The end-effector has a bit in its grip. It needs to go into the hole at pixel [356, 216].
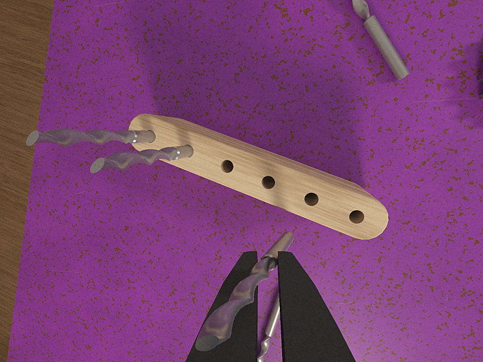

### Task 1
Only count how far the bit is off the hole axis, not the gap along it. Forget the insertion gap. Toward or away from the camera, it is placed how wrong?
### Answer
Too far away from the camera

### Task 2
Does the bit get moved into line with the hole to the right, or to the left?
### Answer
right

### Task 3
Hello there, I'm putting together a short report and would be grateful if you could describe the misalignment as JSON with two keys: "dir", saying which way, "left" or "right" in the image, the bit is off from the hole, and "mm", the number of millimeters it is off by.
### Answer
{"dir": "left", "mm": 28.8}

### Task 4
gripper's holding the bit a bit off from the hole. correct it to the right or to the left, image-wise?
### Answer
to the right

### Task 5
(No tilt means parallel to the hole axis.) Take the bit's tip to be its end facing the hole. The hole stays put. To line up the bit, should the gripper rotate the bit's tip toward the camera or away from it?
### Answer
Rotate the tip 10° toward the camera.

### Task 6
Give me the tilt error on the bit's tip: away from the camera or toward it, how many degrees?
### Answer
Away from the camera, 10°

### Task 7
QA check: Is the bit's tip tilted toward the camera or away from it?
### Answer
The tip is tilted 10° away from the camera.

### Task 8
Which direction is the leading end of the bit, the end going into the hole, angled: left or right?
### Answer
right
